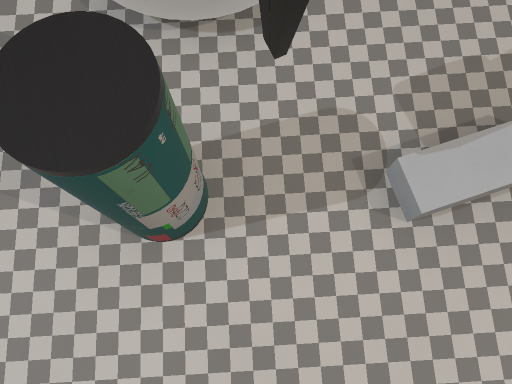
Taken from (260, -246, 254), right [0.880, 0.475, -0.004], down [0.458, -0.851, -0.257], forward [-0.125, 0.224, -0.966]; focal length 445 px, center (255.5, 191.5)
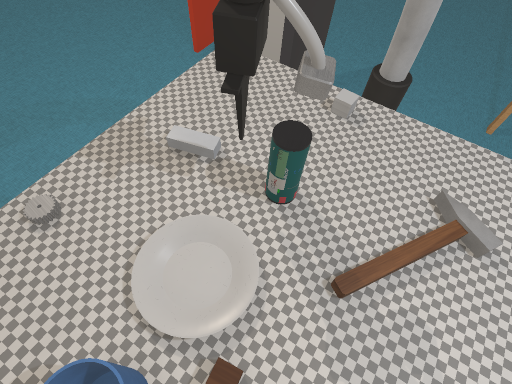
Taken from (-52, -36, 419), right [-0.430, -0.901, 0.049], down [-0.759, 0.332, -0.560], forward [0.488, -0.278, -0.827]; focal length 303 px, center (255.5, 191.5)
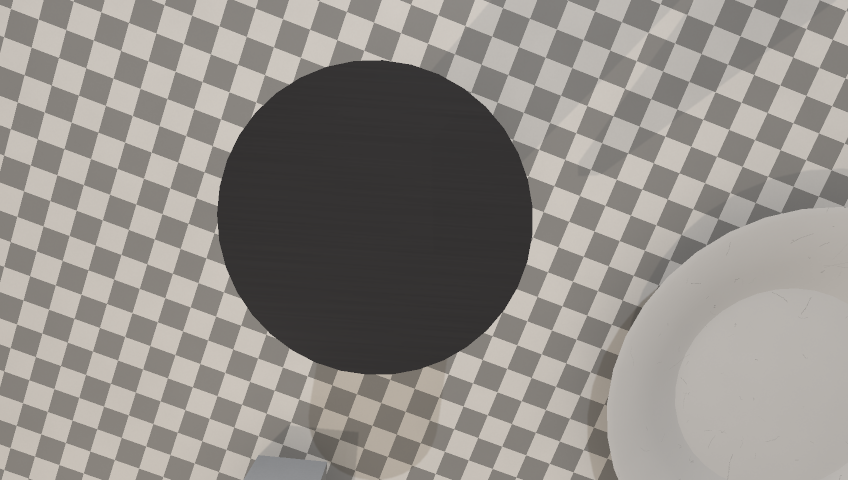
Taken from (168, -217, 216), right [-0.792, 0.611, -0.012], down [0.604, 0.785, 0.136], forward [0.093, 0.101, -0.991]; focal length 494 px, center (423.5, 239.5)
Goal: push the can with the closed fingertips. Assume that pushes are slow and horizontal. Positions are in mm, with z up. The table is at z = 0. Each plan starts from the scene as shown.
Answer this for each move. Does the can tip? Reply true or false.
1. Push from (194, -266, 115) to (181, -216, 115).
true
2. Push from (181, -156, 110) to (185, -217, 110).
true
